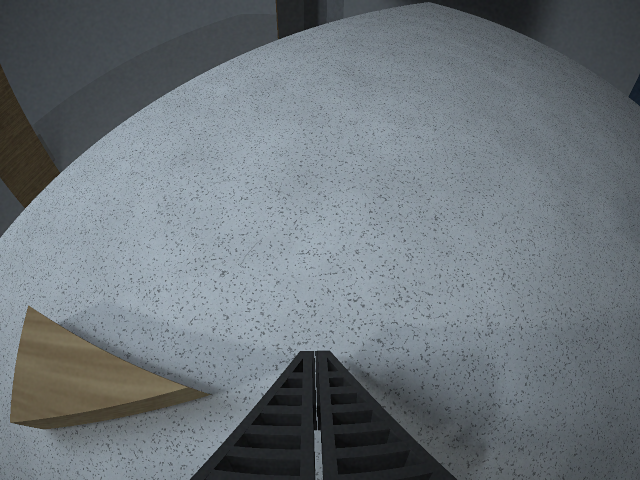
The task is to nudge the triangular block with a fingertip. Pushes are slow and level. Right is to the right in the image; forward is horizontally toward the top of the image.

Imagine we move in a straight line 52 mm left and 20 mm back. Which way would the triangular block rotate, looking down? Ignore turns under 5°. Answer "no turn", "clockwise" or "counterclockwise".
no turn

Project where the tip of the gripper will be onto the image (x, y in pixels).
(176, 404)
